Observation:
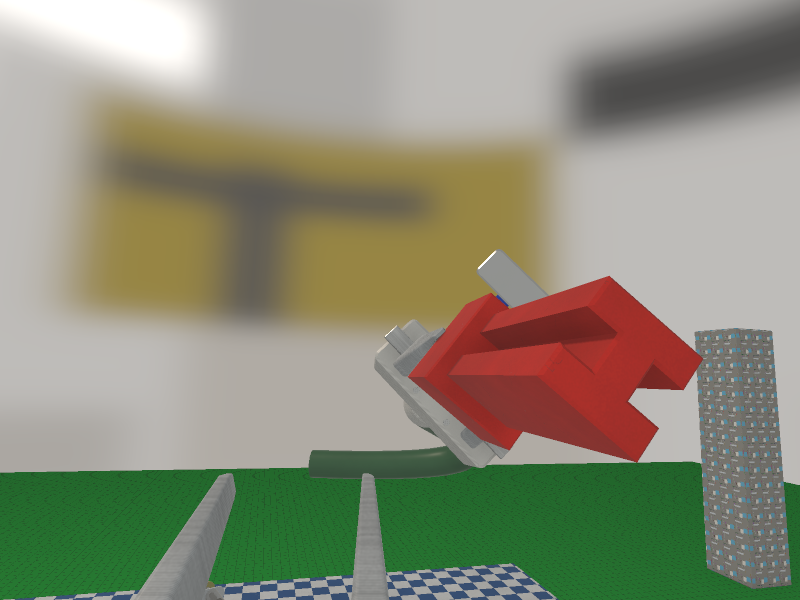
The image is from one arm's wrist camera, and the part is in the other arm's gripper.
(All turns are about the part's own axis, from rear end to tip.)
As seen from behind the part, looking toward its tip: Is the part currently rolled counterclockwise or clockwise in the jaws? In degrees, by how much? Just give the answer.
clockwise, 7°
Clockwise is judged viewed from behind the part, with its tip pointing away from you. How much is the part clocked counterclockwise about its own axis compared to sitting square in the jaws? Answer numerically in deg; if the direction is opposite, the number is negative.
-7
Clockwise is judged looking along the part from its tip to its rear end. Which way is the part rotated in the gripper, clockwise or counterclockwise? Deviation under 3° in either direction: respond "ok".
counterclockwise
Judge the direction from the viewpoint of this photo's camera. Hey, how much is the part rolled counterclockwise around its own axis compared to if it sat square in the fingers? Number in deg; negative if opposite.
7
